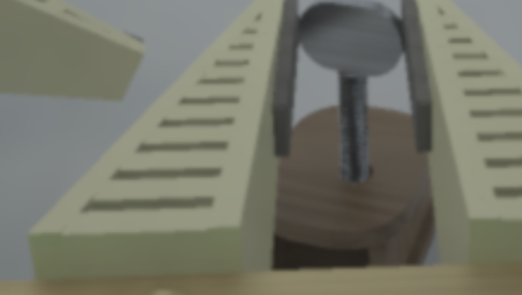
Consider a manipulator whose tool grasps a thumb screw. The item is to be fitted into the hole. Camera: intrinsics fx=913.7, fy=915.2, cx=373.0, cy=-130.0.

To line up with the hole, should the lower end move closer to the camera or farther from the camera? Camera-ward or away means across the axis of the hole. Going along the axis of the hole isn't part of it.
farther
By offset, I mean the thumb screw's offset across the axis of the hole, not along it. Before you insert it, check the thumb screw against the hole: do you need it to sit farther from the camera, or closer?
Farther
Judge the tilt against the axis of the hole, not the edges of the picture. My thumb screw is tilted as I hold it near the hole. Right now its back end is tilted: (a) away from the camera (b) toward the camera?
b
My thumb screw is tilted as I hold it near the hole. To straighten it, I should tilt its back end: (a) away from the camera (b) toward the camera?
a
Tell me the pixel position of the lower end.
(354, 175)
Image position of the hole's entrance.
(356, 171)
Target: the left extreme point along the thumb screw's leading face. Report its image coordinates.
(341, 175)
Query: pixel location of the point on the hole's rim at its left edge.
(339, 172)
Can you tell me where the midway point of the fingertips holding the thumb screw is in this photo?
(350, 12)
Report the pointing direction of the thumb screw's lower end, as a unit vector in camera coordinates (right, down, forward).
[0.01, 0.94, 0.34]
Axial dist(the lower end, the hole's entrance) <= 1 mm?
yes
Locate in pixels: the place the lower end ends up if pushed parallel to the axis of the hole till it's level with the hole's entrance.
(354, 176)
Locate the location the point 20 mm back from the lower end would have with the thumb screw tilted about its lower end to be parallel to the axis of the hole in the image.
(350, 73)
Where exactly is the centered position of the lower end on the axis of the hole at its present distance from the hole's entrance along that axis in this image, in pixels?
(356, 170)
